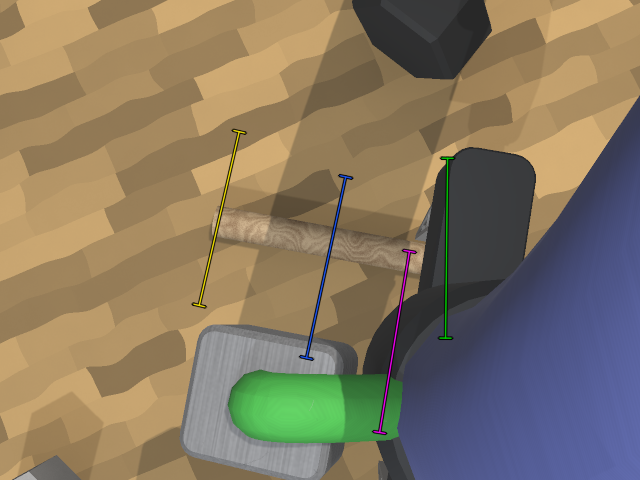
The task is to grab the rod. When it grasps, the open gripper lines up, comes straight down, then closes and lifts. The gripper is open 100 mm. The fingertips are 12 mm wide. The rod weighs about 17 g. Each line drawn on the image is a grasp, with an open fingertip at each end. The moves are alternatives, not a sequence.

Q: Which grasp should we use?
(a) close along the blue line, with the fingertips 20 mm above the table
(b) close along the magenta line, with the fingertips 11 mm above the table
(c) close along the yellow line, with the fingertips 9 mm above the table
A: (c)

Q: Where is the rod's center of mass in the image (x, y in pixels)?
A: [324, 241]
